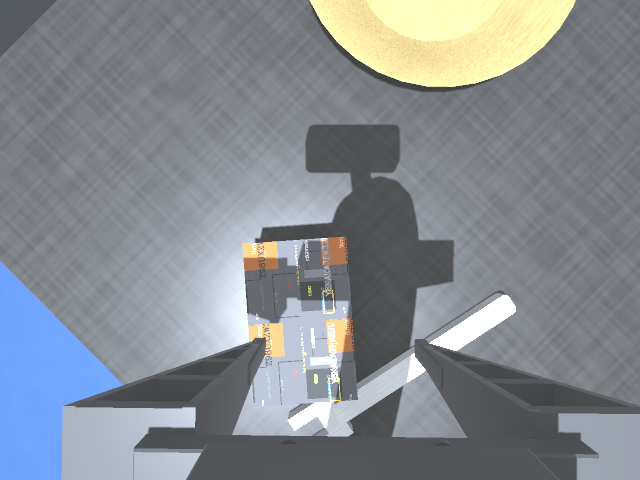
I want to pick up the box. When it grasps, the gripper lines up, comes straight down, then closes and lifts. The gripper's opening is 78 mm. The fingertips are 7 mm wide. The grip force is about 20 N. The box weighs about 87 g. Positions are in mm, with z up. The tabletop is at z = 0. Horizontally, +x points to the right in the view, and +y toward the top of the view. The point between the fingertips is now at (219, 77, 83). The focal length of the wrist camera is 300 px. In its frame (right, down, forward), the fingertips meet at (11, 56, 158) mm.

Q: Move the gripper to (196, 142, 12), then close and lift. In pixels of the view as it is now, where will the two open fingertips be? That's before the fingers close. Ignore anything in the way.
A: (253, 228) and (355, 229)

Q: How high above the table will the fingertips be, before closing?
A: 12 mm

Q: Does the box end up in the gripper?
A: No.

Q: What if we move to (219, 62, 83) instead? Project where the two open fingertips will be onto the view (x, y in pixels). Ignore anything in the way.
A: (265, 374) and (414, 376)
